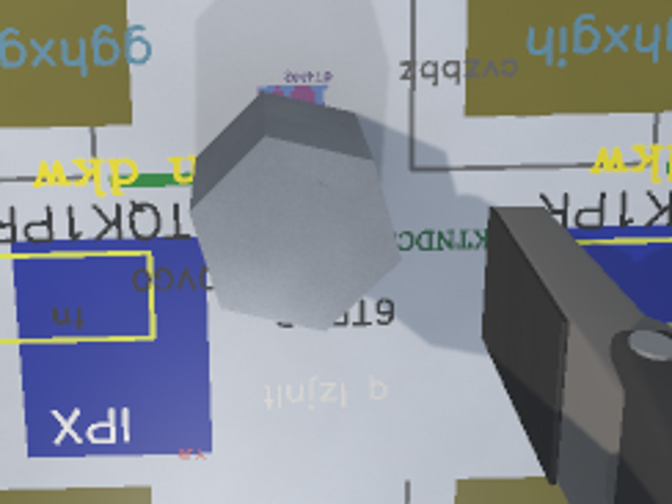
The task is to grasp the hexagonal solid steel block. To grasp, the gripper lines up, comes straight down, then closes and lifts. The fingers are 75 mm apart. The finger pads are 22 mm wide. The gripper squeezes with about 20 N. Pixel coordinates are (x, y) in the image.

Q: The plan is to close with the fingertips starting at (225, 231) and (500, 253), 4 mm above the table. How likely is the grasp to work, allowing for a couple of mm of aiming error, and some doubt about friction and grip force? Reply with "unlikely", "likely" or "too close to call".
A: unlikely
